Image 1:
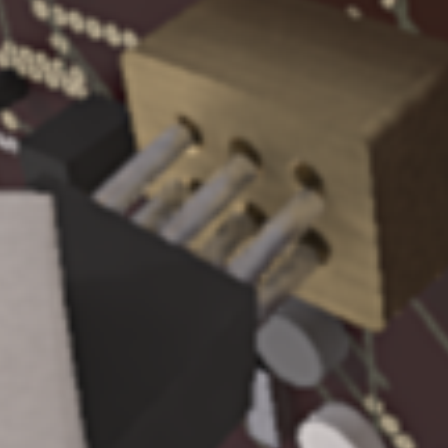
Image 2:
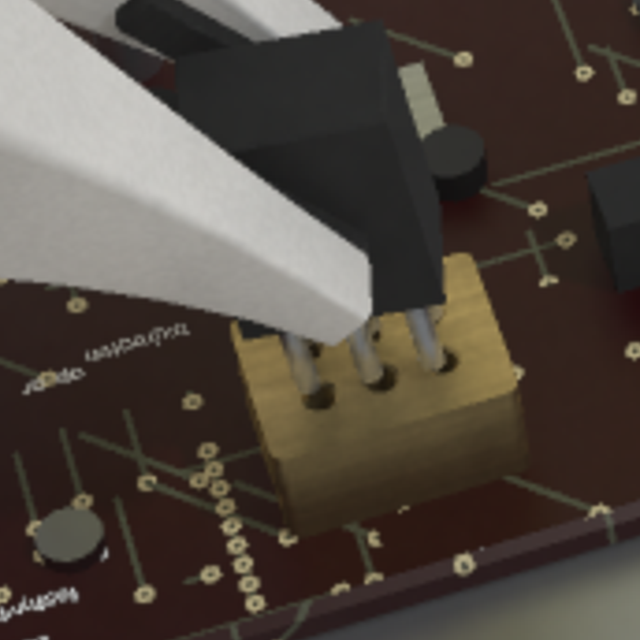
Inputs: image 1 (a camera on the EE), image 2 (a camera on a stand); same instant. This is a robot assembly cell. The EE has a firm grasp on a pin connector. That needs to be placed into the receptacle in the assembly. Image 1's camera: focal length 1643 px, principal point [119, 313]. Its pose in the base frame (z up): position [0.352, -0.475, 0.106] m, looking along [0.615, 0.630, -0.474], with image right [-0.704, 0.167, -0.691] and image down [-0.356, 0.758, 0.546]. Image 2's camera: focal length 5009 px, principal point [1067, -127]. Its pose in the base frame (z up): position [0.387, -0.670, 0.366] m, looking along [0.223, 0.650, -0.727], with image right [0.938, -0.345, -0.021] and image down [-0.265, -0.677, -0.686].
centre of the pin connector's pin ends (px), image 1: [243, 196]
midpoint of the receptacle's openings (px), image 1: [249, 189]
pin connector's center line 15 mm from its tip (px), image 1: [99, 341]
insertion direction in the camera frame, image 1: [0.69, -0.55, 0.47]
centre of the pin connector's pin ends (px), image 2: [369, 349]
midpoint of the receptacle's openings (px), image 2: [373, 354]
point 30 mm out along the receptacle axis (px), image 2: [325, 113]
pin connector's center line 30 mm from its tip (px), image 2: [284, 101]
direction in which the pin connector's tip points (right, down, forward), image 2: [0.12, 0.70, 0.70]
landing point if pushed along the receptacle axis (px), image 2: [371, 355]
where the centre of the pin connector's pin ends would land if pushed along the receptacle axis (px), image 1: [251, 189]
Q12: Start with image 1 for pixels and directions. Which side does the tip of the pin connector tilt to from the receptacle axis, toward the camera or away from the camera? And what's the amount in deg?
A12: away, 1 degree
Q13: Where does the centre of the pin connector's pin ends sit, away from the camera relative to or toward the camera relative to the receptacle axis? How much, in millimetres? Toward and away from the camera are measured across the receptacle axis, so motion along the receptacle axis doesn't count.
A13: toward, 0.2 mm
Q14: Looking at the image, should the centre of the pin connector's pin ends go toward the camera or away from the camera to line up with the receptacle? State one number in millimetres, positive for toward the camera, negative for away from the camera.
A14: -0.2
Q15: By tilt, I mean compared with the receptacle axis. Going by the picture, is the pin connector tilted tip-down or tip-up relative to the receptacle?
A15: tip-up
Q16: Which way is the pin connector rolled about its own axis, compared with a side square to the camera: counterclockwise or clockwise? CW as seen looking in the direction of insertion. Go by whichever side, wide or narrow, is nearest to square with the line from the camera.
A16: counterclockwise
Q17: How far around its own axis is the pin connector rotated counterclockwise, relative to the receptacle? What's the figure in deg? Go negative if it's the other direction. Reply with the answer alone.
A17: -12
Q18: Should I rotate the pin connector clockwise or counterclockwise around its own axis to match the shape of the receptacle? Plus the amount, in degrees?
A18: counterclockwise, 12 degrees
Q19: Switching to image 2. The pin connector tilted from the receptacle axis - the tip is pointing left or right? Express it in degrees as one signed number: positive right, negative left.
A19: +5
